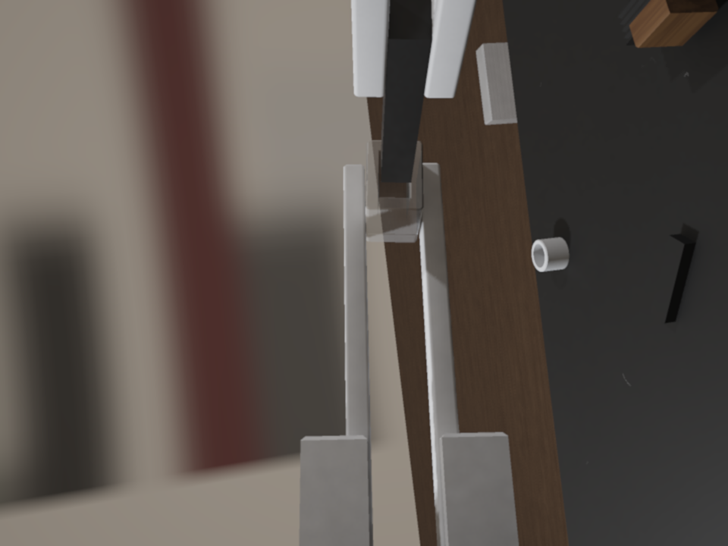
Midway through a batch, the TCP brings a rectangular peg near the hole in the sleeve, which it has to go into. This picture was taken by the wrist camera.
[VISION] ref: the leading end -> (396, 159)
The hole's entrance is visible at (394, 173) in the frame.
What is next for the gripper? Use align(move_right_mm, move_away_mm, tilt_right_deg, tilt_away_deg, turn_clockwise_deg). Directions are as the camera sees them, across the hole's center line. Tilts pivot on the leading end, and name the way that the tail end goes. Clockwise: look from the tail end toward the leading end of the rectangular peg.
align(0.0, 0.0, 0, 0, 0)

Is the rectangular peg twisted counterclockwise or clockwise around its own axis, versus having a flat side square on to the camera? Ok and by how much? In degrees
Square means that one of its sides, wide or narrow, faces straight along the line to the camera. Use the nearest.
Counterclockwise, 5°

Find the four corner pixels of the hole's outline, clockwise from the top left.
(379, 150), (409, 151), (410, 197), (379, 196)

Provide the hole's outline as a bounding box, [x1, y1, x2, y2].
[379, 150, 410, 197]

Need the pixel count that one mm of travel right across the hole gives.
3.6

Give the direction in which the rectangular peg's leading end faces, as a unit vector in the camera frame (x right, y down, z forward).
[0.00, 0.32, 0.95]

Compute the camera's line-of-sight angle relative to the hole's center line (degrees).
29°

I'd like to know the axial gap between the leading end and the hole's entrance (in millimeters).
7.9 mm

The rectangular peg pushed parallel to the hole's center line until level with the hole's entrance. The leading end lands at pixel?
(394, 173)

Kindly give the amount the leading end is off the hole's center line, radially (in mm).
0.0 mm
